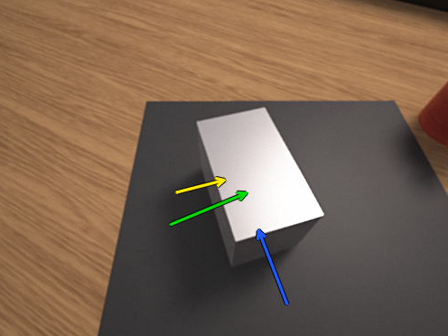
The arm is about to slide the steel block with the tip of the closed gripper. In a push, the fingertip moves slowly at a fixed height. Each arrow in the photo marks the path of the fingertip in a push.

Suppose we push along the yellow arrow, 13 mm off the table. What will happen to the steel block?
It slides, and turns clockwise by about 20° (seen from above).
